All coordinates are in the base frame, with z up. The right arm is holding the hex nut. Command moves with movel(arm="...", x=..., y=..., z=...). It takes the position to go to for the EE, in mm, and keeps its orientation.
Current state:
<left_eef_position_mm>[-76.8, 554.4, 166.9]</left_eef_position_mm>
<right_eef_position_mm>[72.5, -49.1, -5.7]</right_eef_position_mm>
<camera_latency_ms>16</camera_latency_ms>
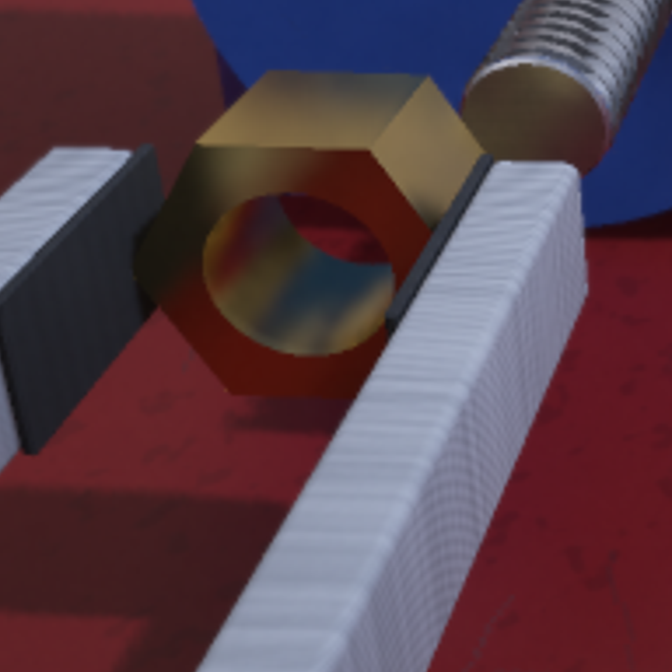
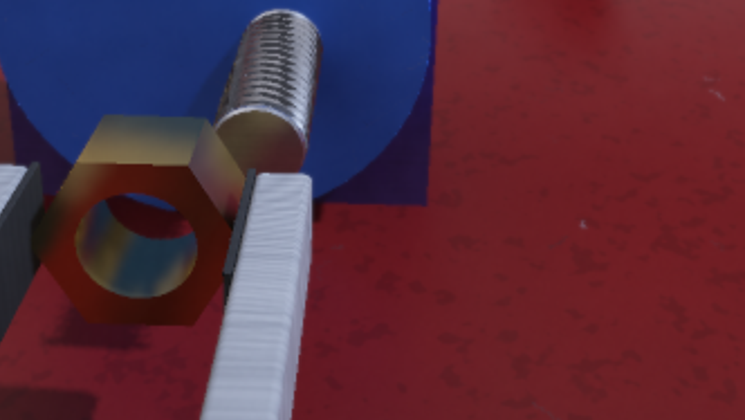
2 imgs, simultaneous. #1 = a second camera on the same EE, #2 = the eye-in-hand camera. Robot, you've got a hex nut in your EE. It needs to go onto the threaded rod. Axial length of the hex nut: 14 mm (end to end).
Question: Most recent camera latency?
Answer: 16 ms
